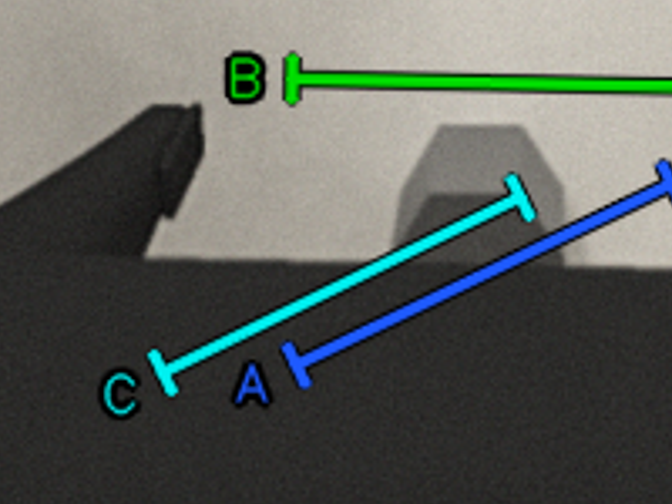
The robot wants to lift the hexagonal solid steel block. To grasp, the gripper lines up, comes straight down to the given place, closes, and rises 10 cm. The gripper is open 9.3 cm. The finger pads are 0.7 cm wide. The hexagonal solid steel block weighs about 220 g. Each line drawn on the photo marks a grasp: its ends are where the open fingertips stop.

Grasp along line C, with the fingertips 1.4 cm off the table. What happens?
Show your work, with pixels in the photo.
Open fingertips: (162, 372) and (520, 197)
Way in: a finger hits the hexagonal solid steel block at (528, 247).
Answer: A finger hits the hexagonal solid steel block on the way in.
